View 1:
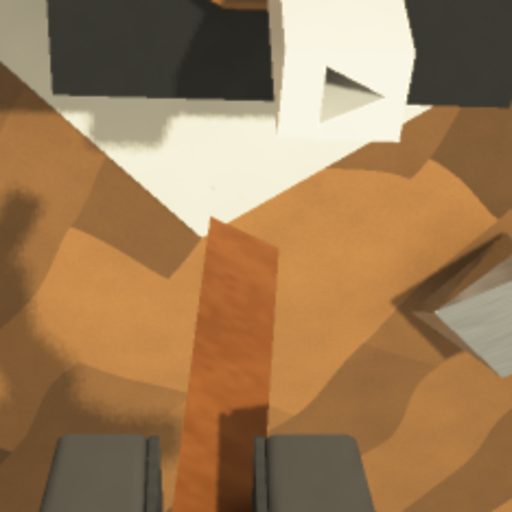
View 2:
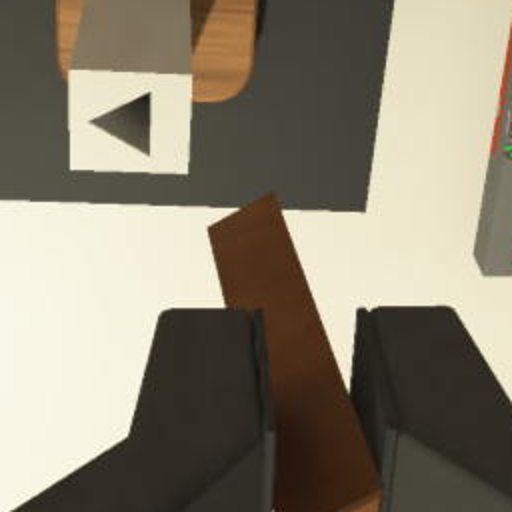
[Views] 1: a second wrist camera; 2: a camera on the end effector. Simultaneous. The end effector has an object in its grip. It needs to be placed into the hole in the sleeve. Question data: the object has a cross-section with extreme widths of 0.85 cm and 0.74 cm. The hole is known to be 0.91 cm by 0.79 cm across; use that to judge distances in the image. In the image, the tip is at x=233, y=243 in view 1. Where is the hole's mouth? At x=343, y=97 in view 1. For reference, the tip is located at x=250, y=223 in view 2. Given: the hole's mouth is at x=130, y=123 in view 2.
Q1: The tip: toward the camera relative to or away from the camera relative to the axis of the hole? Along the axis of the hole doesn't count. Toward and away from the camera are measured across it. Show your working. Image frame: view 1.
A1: View 1: tip at x=233, y=243, hole at x=343, y=97
View 2: tip at x=250, y=223, hole at x=130, y=123
Let g be the gap along the axis, d the offset away from view 1's camera, and s the offset to the right in view 1
s ≈ -14.0 mm
In view 1 it looks 13.9 mm out along the axis: 0.63 g + 0.77 d + 0.06 s = 13.9
In view 2 it looks 9.8 mm out along the axis: 0.41 g - 0.89 d + 0.19 s = 9.8
Solving: g = 25.9 mm, d = -2.1 mm
Final answer: Toward
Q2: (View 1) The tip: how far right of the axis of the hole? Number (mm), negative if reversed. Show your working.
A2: Tip at x=233, y=243, hole at x=343, y=97
Gap along the axis ≈ 25.8 mm
Pushed straight in, it lands at x=229, y=93
Its miss has a component of 113.4 px left
Scale that way ≈ 8.09 px/mm
Offset = 113.4 / 8.09 = 14.0 mm
Final answer: -14.0
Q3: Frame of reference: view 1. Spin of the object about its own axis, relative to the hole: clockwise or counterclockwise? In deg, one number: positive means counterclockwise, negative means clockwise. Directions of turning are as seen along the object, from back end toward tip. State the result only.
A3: +2
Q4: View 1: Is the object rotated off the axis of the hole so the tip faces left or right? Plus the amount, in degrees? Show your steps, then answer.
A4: Tip at x=233, y=243
30 mm back along its center line: x=207, y=485
If it were straight, that would be at x=238, y=486
The difference has a component of 30.5 px left
At about 11.24 px/mm, that's 30.5 / 11.24 = 2.7 mm
Its back end leans asin(2.7 / 30) = 5° that way, so its tip points right
Final answer: 5 degrees right
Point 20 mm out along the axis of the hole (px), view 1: x=359, y=209
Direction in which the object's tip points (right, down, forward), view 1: [0.10, -0.65, 0.76]
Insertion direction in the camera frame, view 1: [0.01, -0.65, 0.76]
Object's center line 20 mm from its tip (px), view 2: x=281, y=324
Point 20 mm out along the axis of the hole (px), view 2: x=123, y=194
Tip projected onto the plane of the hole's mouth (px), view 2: x=238, y=127
